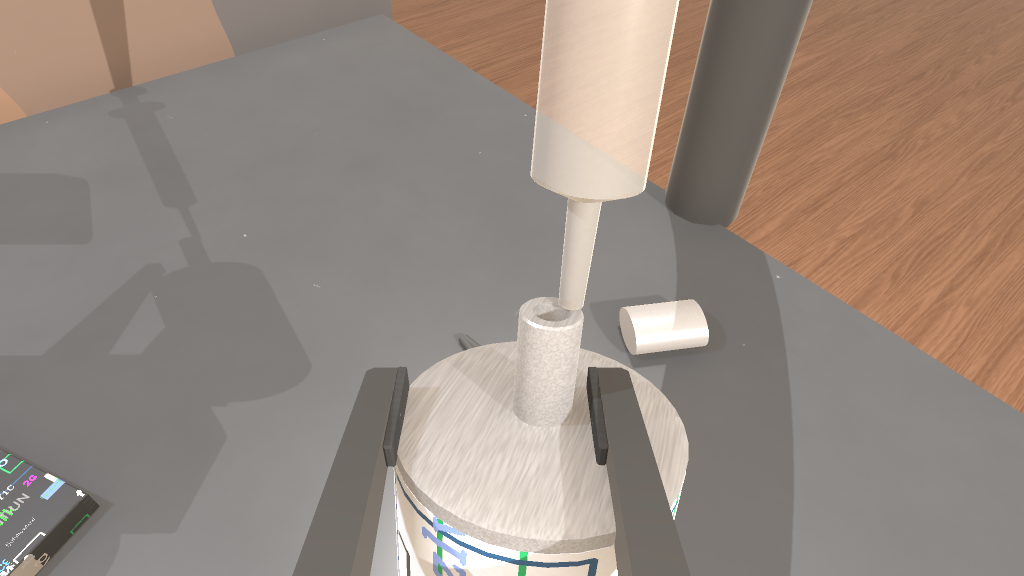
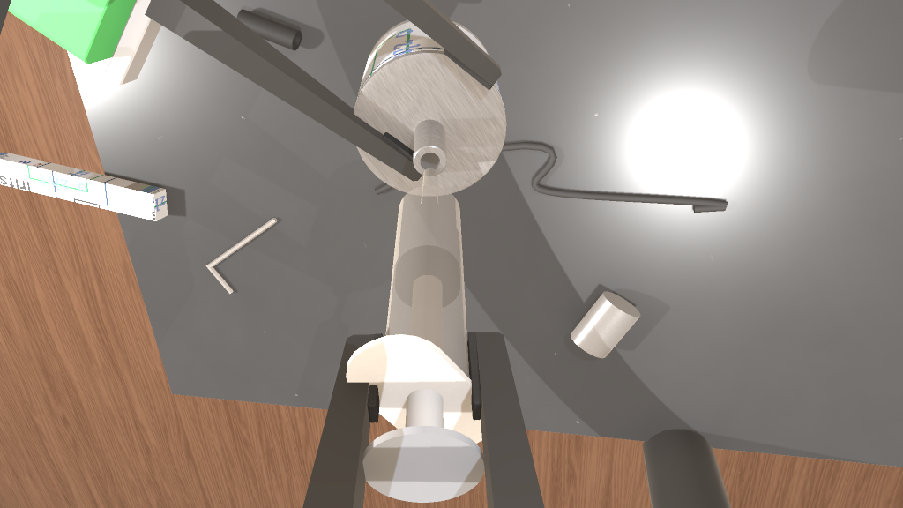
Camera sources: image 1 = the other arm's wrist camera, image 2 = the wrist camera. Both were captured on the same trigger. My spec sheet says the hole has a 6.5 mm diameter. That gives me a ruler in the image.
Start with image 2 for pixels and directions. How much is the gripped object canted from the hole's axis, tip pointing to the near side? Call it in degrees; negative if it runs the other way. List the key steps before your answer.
Tip at (430, 174)
50 mm back along its center line: (428, 271)
If it were straight, that would be at (430, 269)
The difference has a component of 1.3 px to the far side
At about 3.09 px/mm, that's 1.3 / 3.09 = 0.4 mm
Its rear end leans asin(0.4 / 50) = 0° that way
Answer: 0
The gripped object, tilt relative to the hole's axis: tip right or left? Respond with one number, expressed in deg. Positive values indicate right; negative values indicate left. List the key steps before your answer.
Tip at (430, 174)
50 mm back along its center line: (428, 271)
If it were straight, that would be at (430, 269)
The difference has a component of 2.7 px left
At about 3.95 px/mm, that's 2.7 / 3.95 = 0.7 mm
Its rear end leans asin(0.7 / 50) = 1° that way, so its tip points right
Answer: 1
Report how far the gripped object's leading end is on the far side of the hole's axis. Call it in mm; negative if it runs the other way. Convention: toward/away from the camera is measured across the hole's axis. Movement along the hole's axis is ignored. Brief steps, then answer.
Image 2: tip at (430, 174), hole at (430, 161)
Image 1: tip at (570, 303), hole at (551, 311)
Let g be the gap along the axis, d the offset away from image 2's camera, and s the offset to the right in image 2
s ≈ 0.1 mm
In image 2 it looks 3.9 mm out along the axis: 0.46 g + 0.89 d = 3.9
In image 1 it looks 1.6 mm out along the axis: 0.87 g + 0.34 d + 0.37 s = 1.6
Solving: g = 0.1 mm, d = 4.3 mm
Answer: 4.3
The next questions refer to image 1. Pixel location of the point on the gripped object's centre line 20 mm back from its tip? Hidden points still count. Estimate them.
(585, 194)
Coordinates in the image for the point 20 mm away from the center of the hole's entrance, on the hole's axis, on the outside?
(563, 199)
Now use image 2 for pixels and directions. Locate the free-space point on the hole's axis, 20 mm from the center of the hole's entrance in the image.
(430, 193)
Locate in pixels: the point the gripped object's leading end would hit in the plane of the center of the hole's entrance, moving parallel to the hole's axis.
(430, 173)
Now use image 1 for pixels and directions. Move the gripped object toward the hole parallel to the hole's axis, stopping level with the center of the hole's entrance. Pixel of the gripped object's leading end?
(570, 304)
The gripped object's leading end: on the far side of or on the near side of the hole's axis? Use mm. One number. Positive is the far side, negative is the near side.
3.0
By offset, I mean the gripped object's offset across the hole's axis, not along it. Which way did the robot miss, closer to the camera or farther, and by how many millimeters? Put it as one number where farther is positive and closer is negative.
+3.0 mm
